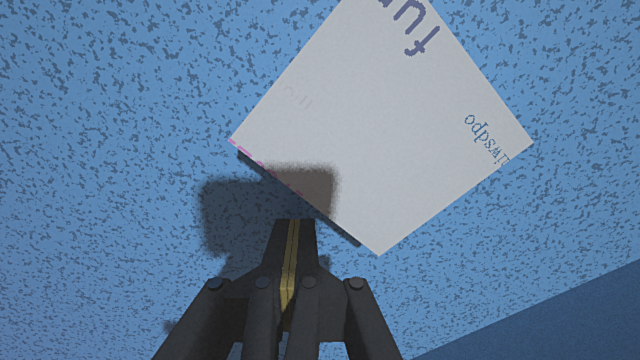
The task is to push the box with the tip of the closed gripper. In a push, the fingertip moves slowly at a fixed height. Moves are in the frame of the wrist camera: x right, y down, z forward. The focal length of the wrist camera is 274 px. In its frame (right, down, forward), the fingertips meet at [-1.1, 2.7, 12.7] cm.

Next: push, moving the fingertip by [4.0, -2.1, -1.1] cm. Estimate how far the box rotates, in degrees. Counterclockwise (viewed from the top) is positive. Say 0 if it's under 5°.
36

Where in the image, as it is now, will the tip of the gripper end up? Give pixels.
[388, 194]

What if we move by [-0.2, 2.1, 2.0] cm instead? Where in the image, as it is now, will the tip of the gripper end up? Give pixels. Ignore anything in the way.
[295, 269]

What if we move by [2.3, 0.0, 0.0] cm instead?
[344, 238]
